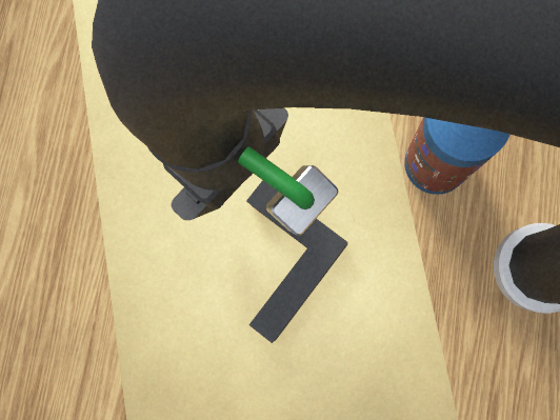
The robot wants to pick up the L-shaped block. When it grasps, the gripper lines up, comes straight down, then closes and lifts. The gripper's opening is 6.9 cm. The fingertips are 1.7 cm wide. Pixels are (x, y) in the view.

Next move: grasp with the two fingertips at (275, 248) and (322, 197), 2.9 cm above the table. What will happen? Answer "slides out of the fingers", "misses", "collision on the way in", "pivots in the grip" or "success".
success
